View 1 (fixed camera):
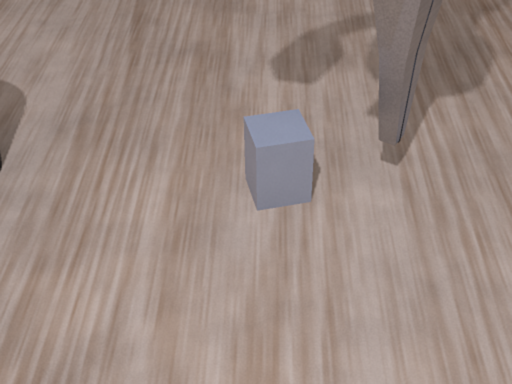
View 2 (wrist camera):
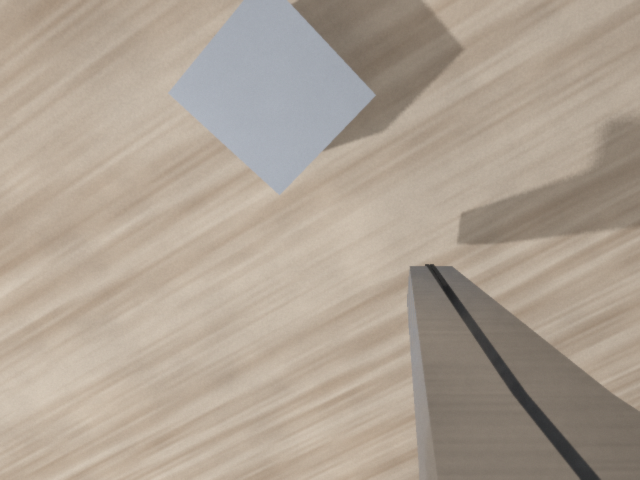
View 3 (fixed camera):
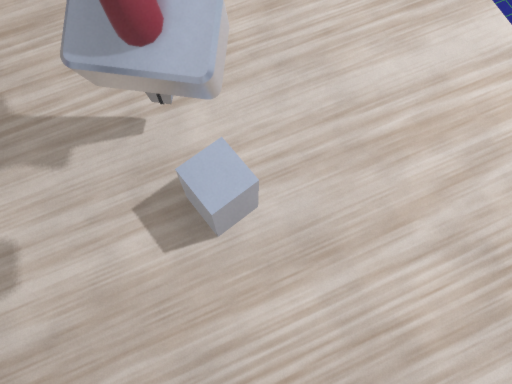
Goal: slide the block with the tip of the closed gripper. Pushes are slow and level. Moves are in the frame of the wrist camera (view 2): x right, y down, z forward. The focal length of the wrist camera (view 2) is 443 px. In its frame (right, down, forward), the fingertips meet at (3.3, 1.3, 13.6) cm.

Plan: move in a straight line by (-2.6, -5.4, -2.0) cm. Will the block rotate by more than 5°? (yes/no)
yes
